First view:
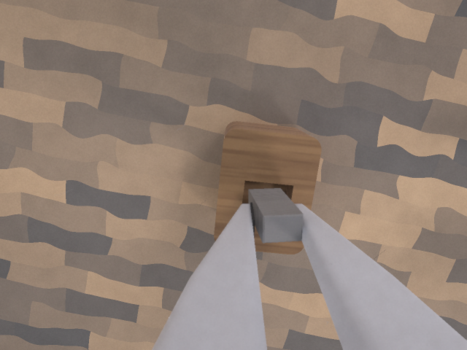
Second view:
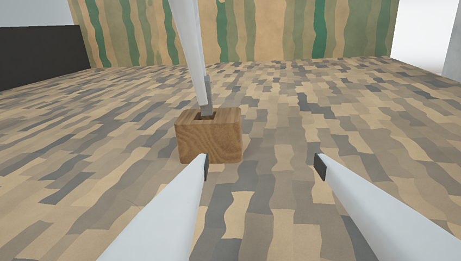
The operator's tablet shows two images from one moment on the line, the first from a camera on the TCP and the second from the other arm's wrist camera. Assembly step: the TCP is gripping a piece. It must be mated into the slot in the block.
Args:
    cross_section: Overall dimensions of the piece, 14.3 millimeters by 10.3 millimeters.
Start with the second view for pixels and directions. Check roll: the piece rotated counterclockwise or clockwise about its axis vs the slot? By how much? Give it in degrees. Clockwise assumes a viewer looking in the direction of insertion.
6° counterclockwise
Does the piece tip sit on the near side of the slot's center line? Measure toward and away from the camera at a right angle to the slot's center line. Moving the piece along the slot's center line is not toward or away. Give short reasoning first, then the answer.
The second view: tip at (207,112), slot at (205,115)
The first view: tip at (264,199), slot at (266,202)
Let g be the gap along the axis, d the offset away from the second view's camera, and s the offset to the right in the second view
s ≈ 2.2 mm
In the second view it looks 2.6 mm out along the axis: 0.95 g + 0.32 d = 2.6
In the first view it looks -0.7 mm across the axis (right is positive): -0.97 d + 0.24 s = -0.7
Solving: g = 2.3 mm, d = 1.3 mm
Answer: no
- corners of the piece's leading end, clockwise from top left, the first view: (249,189), (278,188), (278,208), (249,209)
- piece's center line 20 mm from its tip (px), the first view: (274,216)
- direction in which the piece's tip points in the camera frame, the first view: [-0.12, -0.25, 0.96]
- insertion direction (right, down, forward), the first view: [-0.01, -0.25, 0.97]
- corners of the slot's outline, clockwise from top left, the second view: (197,112), (216,111), (213,119), (193,120)
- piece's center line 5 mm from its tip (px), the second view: (206,107)
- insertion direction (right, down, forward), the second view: [0.07, 0.92, 0.38]
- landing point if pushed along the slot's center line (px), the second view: (207,115)
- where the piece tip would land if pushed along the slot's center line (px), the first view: (263,197)
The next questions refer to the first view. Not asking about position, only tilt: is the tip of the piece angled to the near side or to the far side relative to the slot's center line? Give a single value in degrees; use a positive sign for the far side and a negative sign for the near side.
-2
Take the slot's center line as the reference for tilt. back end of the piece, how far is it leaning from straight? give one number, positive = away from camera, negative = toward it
+2°
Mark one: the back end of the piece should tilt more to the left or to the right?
left
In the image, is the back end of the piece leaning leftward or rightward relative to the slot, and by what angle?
Rightward, 6°
